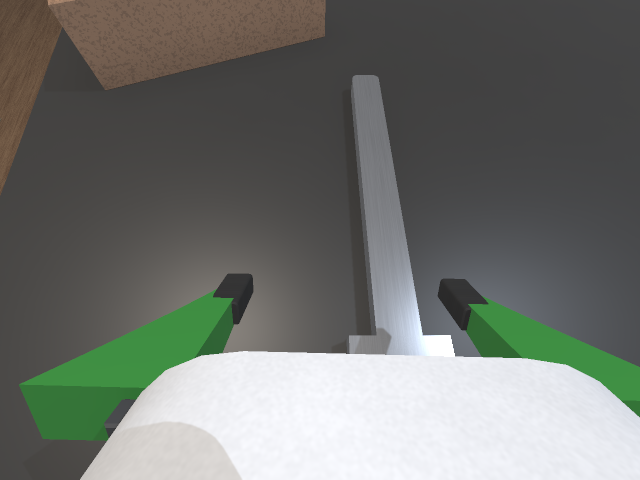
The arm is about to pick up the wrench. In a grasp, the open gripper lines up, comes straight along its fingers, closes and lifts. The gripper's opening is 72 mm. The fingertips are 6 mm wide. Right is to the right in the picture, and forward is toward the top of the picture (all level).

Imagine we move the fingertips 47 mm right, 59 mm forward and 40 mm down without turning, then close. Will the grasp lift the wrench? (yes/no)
yes

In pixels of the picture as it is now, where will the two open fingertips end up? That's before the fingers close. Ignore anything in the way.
(353, 217) and (471, 220)

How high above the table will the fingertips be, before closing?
11 mm
